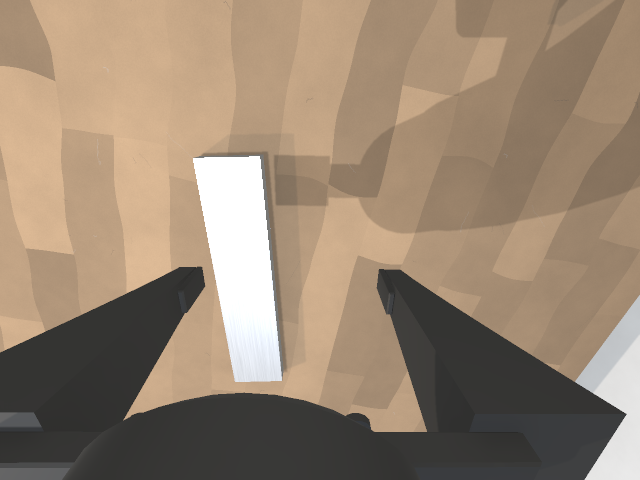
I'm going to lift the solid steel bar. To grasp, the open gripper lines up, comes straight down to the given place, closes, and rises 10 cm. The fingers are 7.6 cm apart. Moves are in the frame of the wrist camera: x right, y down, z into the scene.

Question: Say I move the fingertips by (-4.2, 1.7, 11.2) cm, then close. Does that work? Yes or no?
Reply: Yes
